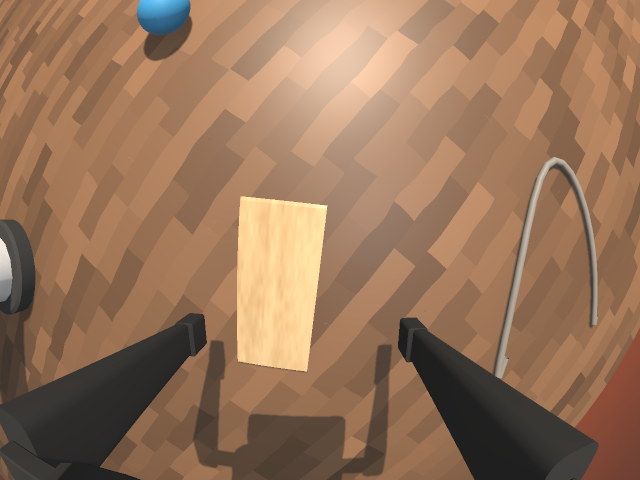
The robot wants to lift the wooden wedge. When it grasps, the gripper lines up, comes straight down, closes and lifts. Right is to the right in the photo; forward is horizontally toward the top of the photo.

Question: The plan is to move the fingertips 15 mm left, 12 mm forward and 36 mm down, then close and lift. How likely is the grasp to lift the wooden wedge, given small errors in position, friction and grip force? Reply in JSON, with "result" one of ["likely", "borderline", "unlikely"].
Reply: {"result": "likely"}
